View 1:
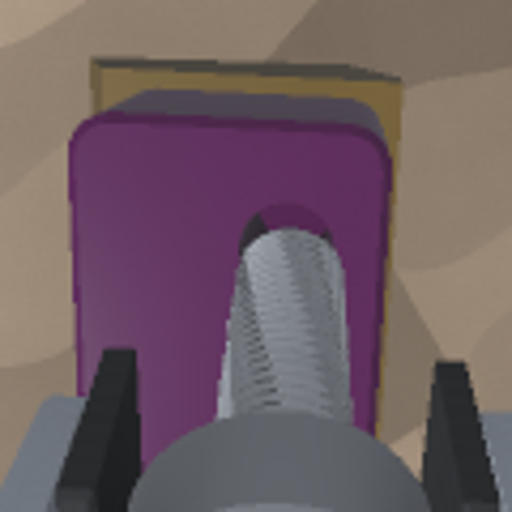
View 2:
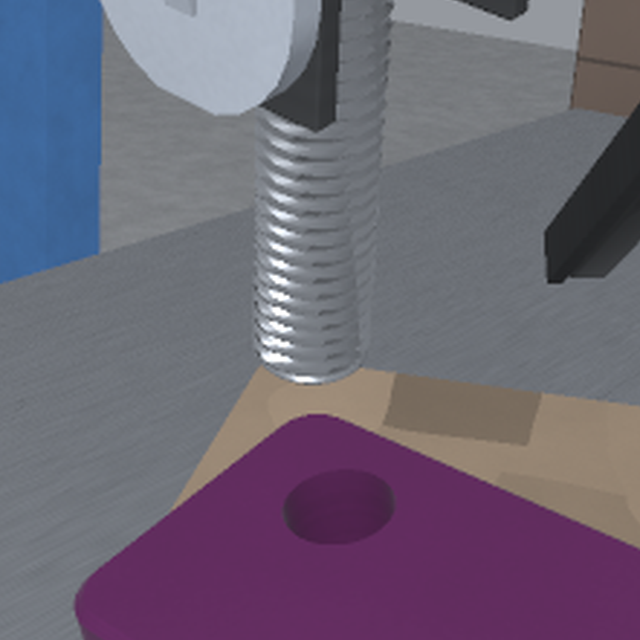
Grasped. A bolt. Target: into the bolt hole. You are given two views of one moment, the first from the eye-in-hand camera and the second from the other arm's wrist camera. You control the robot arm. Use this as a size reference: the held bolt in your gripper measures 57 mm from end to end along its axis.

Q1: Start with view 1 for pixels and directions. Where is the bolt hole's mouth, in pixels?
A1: [286, 250]

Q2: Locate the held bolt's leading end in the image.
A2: [290, 275]

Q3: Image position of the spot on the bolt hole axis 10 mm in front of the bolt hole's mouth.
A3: [282, 269]

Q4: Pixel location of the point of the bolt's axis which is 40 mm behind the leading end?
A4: [281, 494]

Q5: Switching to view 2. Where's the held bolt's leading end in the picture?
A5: [310, 349]

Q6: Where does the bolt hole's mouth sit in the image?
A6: [338, 506]

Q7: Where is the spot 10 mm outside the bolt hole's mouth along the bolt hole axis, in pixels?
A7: [326, 433]

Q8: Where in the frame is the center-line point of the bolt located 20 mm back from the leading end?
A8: [317, 186]

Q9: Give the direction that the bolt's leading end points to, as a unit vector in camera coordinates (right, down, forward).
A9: [0.02, 0.77, 0.63]

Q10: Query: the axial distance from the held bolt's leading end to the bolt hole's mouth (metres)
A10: 0.019 m

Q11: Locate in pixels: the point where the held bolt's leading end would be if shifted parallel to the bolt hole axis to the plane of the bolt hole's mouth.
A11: [334, 493]

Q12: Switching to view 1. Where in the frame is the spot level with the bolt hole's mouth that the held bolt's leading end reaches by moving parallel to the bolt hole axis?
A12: [297, 237]

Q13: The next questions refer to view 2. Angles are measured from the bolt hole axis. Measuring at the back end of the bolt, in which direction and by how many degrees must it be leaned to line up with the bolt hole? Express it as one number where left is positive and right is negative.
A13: +9°

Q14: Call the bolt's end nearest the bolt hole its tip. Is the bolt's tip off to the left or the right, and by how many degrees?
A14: The left, 9°

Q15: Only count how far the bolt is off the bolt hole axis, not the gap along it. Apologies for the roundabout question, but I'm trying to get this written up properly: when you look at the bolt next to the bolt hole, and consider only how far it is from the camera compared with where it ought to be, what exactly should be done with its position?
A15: Move it closer to the camera

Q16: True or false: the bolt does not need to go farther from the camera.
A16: True

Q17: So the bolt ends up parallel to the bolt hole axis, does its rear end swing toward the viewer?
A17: no

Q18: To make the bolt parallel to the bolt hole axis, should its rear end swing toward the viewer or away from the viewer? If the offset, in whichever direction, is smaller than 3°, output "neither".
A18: away

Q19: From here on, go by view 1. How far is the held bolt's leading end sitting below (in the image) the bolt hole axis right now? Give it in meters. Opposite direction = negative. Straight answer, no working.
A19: -0.002

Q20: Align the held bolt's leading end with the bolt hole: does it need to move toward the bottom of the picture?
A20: yes
